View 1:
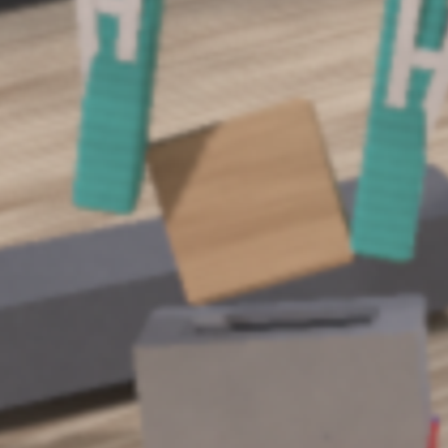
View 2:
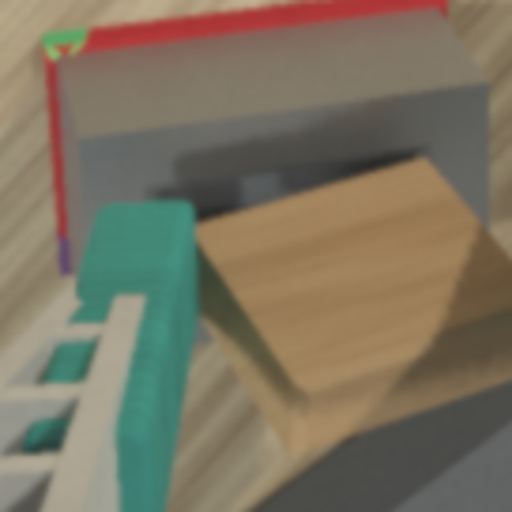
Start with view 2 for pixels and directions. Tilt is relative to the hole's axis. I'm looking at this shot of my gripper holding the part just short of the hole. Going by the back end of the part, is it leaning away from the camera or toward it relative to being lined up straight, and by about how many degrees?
Away from the camera, 13°

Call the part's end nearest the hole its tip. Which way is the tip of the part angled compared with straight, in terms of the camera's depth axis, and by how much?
Toward the camera, 13°

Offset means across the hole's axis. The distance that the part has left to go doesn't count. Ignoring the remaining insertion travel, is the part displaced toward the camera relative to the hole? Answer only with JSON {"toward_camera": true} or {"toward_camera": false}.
{"toward_camera": true}

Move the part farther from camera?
Yes

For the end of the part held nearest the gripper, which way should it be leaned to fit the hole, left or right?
left

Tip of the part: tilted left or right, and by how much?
Left by 9°
